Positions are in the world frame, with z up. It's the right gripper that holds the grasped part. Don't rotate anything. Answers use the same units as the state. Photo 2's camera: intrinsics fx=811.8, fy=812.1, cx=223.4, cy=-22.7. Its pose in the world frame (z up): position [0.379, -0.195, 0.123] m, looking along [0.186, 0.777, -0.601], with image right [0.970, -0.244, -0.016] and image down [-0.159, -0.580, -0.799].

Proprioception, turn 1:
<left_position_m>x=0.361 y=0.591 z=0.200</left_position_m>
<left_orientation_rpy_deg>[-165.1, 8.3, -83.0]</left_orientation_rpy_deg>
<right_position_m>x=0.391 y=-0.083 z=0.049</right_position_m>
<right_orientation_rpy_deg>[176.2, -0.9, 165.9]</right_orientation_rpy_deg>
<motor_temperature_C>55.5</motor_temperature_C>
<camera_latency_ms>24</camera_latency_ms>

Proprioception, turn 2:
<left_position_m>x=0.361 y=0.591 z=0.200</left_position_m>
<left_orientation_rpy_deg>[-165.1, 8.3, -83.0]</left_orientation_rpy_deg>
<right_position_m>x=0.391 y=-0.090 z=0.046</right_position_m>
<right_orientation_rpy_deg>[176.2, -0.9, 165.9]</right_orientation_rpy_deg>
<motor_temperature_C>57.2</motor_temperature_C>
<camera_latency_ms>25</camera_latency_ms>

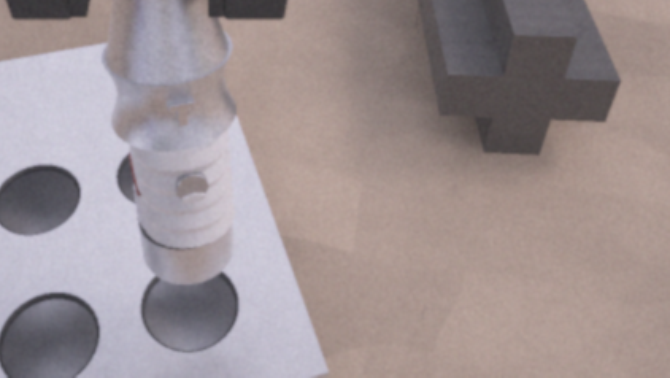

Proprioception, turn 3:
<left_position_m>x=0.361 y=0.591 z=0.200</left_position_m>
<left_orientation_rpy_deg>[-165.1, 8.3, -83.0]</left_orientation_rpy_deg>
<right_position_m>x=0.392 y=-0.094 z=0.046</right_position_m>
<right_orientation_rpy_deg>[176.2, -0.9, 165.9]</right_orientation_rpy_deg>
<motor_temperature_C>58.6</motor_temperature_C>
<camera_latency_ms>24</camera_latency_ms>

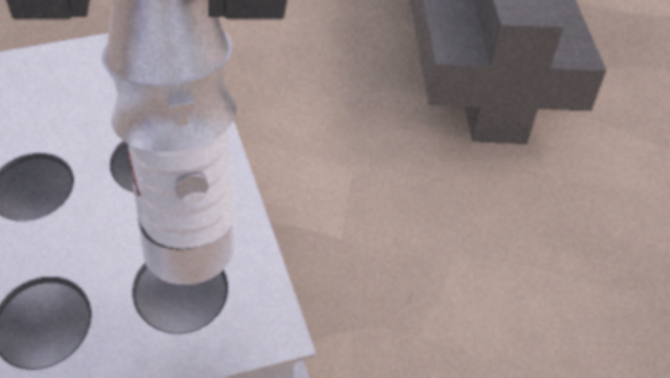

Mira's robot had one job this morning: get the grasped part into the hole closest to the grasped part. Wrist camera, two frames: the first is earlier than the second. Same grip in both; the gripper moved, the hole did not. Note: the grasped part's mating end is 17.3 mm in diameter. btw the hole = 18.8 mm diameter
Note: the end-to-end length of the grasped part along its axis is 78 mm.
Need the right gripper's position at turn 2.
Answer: x=0.391 y=-0.090 z=0.046
